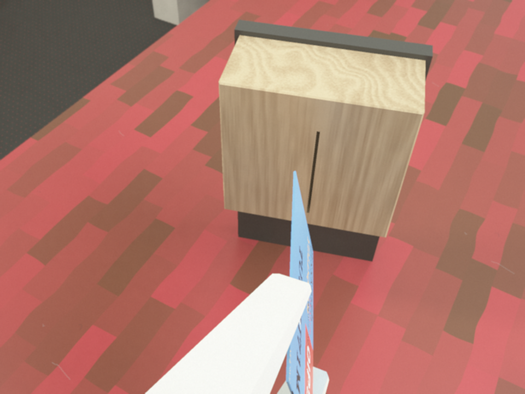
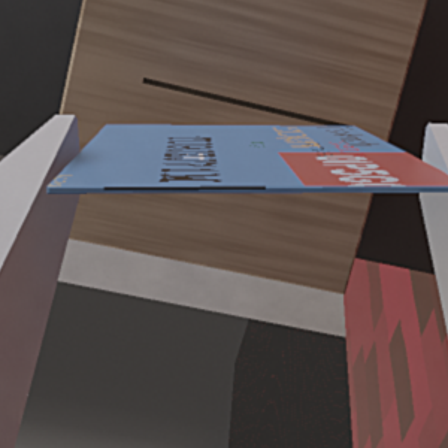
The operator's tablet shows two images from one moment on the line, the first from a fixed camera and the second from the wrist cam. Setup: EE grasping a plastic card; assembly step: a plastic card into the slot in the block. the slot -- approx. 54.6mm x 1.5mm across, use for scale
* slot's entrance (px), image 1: (312, 175)
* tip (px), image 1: (304, 214)
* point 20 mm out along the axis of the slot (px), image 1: (306, 206)
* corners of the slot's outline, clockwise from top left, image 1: (316, 132), (319, 133), (309, 212), (306, 211)
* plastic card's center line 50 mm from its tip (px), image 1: (302, 318)
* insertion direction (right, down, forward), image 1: [0.21, -0.72, 0.66]
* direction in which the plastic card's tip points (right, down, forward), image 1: [0.06, -0.74, 0.67]
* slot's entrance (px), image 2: (251, 105)
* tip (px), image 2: (233, 127)
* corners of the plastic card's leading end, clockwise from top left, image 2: (113, 124), (348, 126), (348, 130), (113, 128)
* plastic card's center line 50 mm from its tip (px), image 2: (247, 155)
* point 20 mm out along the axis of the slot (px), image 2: (254, 123)
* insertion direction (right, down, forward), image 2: [-0.10, -0.22, 0.97]
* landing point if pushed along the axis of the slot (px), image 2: (231, 99)
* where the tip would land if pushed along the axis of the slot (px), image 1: (314, 167)

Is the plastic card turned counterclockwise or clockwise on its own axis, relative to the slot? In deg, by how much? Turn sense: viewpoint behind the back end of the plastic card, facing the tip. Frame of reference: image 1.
counterclockwise, 12 degrees

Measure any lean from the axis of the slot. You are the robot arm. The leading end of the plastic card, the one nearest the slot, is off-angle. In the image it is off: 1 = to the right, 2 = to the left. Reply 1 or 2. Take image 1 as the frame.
2

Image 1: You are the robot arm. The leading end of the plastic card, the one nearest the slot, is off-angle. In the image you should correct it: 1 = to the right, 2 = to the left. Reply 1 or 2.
1

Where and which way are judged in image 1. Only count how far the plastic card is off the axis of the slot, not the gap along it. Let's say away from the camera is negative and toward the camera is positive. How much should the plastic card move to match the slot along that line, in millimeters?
-5 mm
